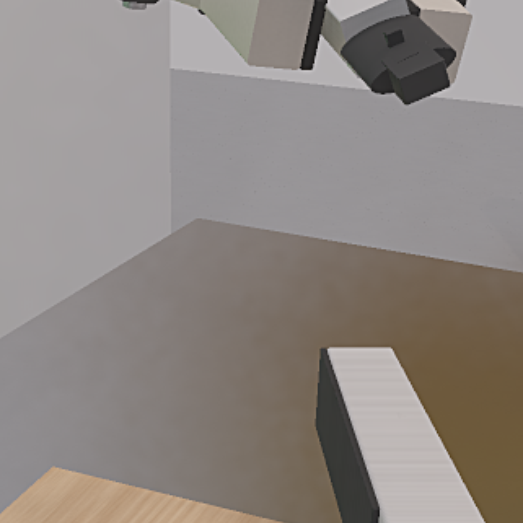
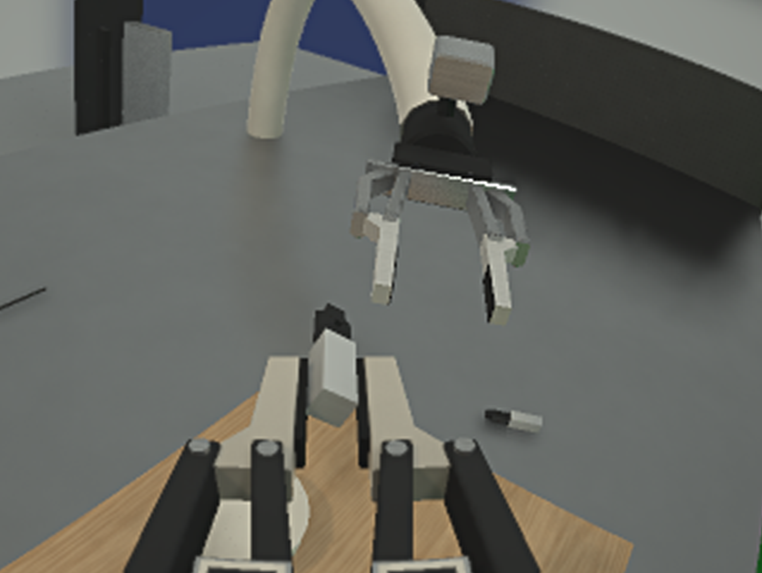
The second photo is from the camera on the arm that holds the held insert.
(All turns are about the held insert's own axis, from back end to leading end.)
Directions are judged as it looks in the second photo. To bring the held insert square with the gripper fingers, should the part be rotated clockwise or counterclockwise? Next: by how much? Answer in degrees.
counterclockwise, 30°
